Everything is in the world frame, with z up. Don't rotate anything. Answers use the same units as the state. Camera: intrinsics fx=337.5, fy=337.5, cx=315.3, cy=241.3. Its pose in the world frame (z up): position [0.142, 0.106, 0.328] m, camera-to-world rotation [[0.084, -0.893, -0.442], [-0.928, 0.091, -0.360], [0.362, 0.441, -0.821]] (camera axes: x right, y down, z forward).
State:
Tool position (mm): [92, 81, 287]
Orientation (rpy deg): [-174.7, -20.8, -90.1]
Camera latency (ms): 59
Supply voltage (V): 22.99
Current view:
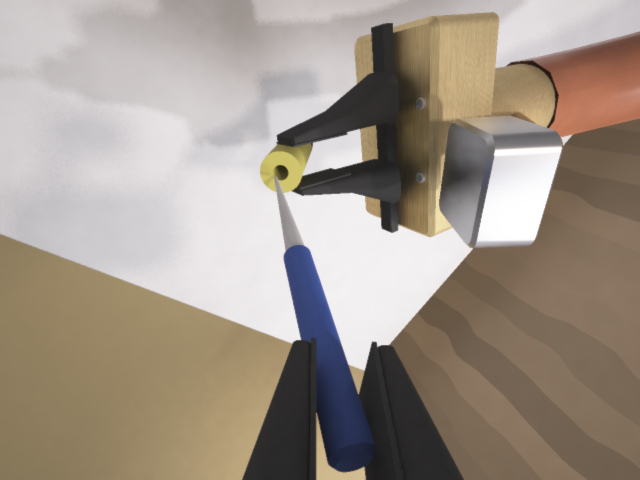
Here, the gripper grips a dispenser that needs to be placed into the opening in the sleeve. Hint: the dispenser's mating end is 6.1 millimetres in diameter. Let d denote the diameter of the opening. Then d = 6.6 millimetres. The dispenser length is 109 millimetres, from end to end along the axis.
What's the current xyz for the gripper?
[92, 81, 287]
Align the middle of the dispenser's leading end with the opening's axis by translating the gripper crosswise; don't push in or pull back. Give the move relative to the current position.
[1, -2, 1]
